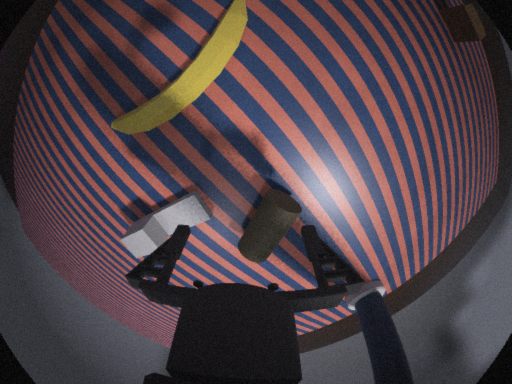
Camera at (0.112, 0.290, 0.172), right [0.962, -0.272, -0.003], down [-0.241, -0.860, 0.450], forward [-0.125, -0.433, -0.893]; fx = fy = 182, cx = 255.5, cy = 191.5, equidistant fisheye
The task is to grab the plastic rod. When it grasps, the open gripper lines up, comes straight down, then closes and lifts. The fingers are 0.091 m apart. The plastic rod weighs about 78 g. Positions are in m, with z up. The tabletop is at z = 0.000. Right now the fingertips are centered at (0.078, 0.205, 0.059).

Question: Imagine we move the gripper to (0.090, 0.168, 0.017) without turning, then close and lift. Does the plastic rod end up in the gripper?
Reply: Yes.

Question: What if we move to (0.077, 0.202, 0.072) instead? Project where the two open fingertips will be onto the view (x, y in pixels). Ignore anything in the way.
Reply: (186, 241) and (303, 242)

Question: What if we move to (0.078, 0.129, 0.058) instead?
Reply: (224, 282) and (308, 280)

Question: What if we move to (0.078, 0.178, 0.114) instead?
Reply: (189, 304) and (318, 304)

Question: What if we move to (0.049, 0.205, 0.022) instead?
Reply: (177, 212) and (264, 213)
